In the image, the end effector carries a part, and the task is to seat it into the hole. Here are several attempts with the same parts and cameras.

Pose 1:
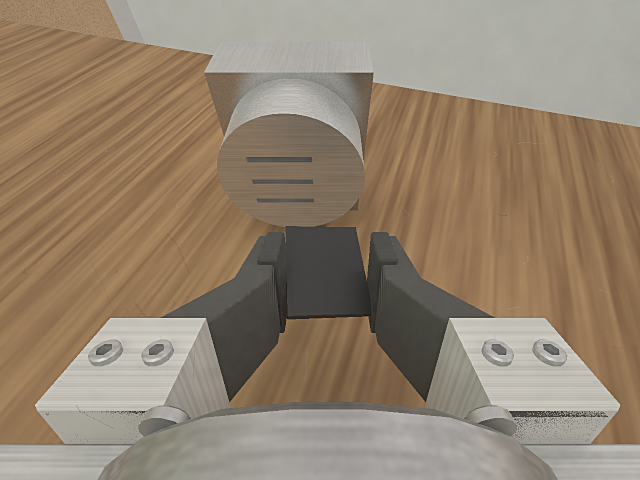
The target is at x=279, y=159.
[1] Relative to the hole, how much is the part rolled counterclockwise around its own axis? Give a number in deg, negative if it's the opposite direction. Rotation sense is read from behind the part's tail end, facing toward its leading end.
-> -8.3

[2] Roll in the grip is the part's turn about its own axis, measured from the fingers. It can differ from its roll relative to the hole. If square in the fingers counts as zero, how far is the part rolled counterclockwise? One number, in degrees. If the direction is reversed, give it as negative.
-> -8.3
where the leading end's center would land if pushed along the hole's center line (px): x=321, y=177
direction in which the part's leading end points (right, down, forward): [-0.10, -0.79, 0.60]
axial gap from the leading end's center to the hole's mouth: 25.7 mm

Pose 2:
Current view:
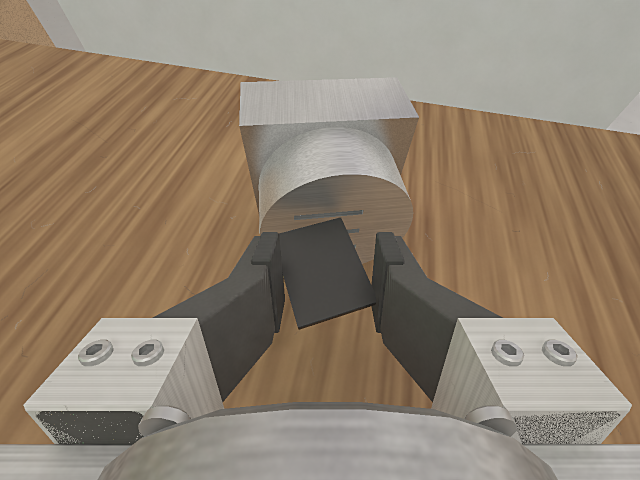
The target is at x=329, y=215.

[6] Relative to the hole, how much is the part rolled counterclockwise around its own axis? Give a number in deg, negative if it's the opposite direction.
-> 2.3

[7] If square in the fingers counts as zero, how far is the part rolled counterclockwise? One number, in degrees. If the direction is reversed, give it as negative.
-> -0.8
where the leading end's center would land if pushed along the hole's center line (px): x=305, y=217
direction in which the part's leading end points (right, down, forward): [-0.32, -0.80, 0.50]
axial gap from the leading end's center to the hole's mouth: 4.6 mm

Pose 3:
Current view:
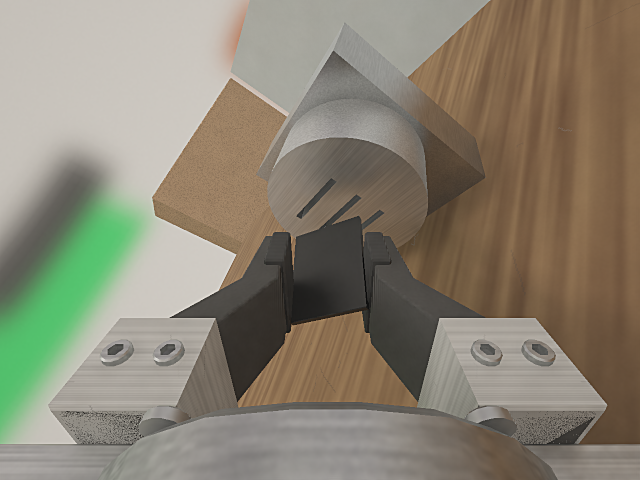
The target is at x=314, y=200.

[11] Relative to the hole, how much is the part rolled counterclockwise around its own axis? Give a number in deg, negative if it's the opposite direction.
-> -28.7

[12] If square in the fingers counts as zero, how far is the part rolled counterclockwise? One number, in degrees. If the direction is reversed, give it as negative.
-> 27.6
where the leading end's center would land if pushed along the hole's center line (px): x=332, y=206
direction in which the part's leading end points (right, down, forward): [0.00, -0.80, 0.60]
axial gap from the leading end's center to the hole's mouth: 10.6 mm
